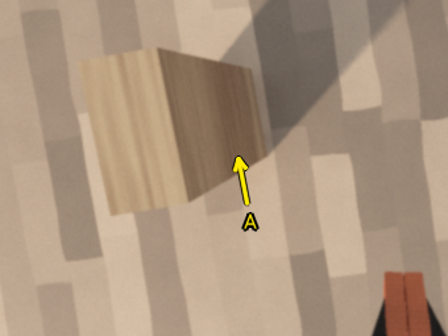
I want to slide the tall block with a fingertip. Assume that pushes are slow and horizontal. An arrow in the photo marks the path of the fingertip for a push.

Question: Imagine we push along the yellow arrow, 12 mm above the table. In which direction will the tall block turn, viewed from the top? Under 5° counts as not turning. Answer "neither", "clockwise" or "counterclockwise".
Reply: neither
